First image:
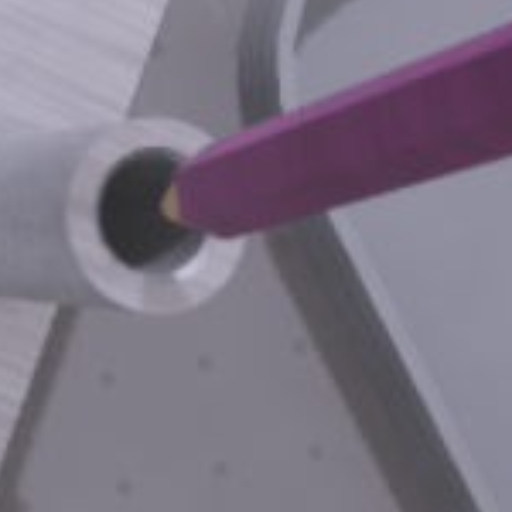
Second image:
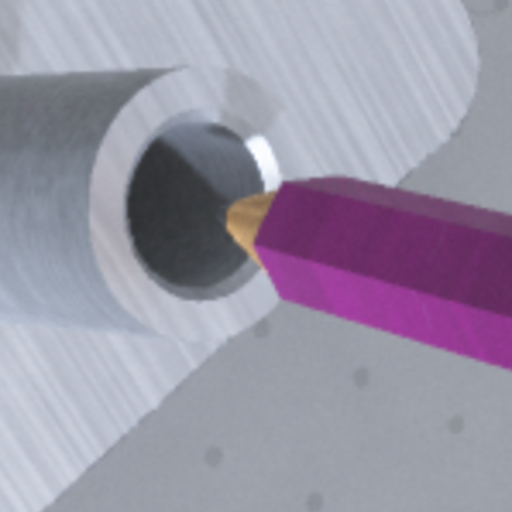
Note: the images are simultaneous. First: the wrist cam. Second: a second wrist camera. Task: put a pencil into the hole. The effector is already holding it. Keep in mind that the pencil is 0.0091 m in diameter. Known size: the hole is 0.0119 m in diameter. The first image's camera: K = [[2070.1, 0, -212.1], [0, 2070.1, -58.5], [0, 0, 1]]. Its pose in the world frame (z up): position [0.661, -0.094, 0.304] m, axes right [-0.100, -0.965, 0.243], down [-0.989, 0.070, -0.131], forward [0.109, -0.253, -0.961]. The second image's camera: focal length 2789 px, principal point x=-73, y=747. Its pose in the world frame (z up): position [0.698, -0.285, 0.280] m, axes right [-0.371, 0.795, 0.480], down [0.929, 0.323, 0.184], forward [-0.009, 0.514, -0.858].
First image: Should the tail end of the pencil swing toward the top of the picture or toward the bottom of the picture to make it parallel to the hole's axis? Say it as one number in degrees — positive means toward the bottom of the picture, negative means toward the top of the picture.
8
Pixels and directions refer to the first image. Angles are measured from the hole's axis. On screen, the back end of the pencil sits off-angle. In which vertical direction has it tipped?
Up
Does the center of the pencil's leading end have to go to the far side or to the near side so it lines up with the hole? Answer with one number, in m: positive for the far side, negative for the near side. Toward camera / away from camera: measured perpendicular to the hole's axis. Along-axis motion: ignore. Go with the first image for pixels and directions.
0.0003
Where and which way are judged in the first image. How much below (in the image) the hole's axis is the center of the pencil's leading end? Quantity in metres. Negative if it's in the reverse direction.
-0.0004
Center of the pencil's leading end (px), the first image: x=163, y=210
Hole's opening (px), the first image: x=157, y=215
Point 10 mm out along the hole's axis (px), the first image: x=201, y=214
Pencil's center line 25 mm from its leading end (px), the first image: x=280, y=169
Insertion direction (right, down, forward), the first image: [-0.24, 0.13, 0.96]
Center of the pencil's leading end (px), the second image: x=221, y=213
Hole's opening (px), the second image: x=204, y=205
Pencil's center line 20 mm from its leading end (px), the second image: x=378, y=255
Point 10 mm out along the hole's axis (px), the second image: x=287, y=207
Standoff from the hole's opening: 0.0021 m
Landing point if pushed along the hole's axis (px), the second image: x=205, y=212
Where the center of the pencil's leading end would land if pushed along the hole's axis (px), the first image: x=154, y=211
